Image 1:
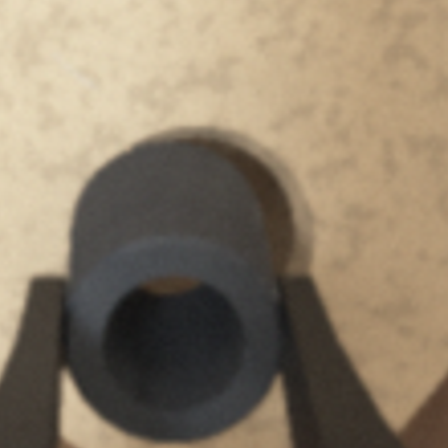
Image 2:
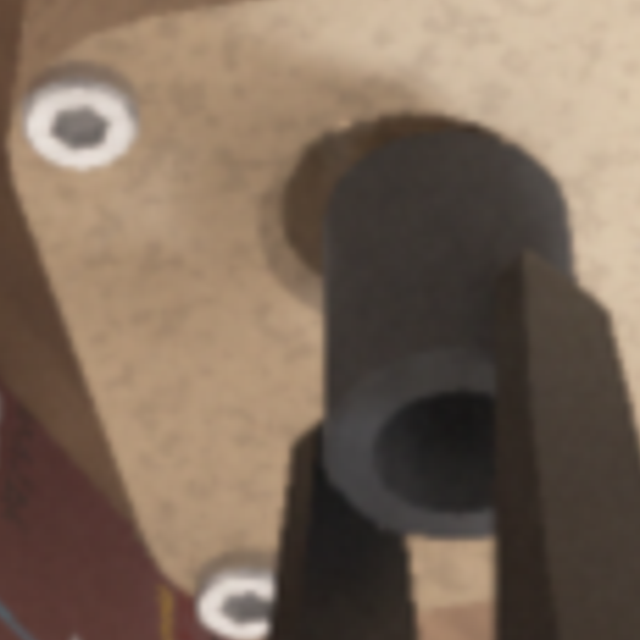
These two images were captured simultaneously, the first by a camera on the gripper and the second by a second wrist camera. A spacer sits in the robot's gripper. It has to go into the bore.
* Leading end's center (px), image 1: (166, 233)
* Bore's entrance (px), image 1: (196, 239)
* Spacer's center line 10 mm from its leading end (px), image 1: (170, 290)
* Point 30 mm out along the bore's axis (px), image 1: (220, 429)
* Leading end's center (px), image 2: (446, 225)
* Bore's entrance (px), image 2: (407, 225)
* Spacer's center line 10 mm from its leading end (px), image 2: (453, 345)
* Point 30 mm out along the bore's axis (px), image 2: (432, 635)
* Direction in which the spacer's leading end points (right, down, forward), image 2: [-0.01, -0.51, 0.86]
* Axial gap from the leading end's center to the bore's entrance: 1.3 mm
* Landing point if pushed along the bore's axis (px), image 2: (445, 210)
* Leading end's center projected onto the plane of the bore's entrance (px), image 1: (166, 227)

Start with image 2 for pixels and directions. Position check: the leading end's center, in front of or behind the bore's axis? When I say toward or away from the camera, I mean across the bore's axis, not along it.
In front

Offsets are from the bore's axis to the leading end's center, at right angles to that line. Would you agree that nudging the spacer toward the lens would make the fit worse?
Yes

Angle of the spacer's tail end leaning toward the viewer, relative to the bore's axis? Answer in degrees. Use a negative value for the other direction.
1
